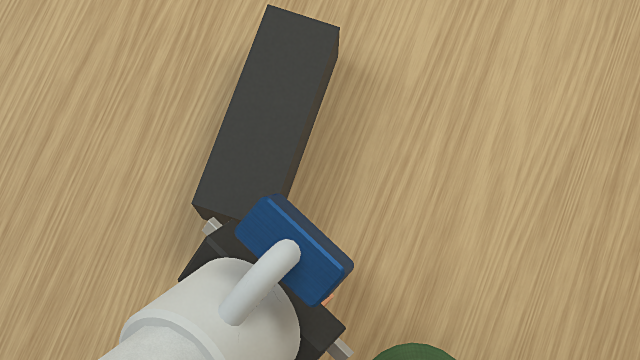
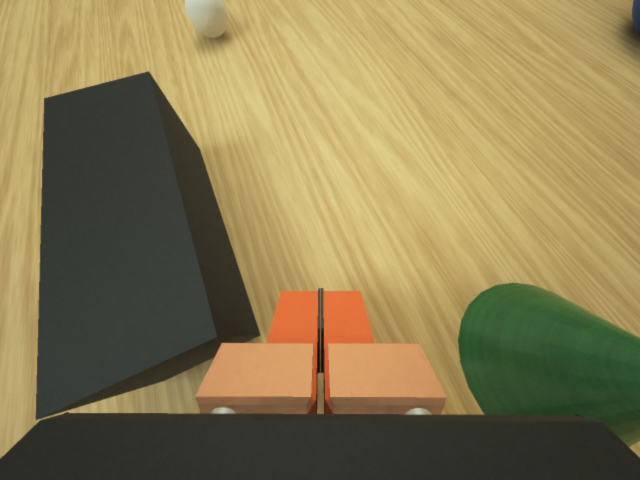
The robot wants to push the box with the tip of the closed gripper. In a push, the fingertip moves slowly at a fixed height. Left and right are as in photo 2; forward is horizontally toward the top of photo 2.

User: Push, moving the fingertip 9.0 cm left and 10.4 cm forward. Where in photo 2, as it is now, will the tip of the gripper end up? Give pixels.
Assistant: (164, 121)

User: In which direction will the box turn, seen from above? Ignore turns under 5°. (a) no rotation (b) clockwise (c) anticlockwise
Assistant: c
